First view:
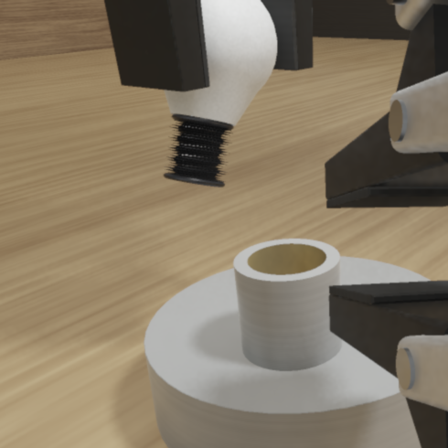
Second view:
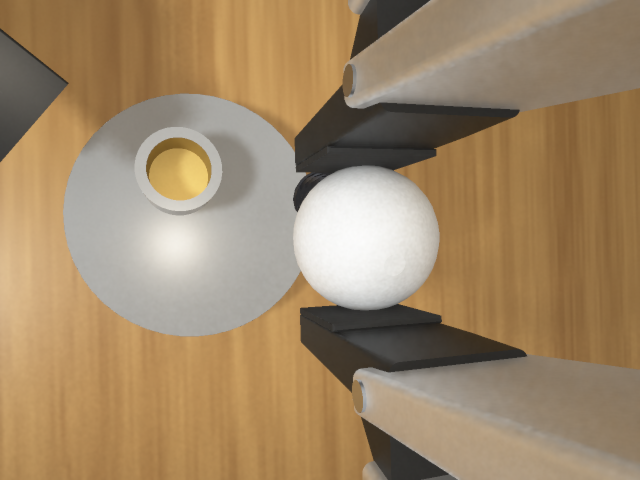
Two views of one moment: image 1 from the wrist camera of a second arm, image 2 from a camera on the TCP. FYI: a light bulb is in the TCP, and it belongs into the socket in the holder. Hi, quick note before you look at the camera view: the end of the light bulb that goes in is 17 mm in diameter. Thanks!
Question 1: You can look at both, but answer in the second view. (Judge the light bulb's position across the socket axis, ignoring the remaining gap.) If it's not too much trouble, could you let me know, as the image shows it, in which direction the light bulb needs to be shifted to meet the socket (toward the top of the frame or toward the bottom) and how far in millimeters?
Toward the top of the frame, 8 mm
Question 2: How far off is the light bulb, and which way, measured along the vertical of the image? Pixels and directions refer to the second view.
8 mm toward the bottom
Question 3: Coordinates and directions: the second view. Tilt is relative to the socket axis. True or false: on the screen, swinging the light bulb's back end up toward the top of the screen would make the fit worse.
False
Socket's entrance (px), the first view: (287, 258)
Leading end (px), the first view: (194, 182)
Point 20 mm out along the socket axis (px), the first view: (281, 175)
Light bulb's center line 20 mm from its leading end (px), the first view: (205, 108)
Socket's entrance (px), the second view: (179, 168)
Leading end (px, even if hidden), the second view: (320, 196)
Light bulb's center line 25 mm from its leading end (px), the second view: (348, 222)
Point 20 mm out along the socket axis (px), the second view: (180, 157)
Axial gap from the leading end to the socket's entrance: 10 mm
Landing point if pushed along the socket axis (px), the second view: (311, 199)
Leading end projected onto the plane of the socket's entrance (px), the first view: (198, 216)
